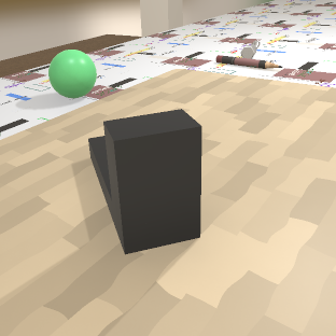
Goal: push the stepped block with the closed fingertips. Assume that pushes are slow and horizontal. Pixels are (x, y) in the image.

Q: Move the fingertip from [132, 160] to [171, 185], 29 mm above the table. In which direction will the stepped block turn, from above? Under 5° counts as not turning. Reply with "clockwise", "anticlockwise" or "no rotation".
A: no rotation
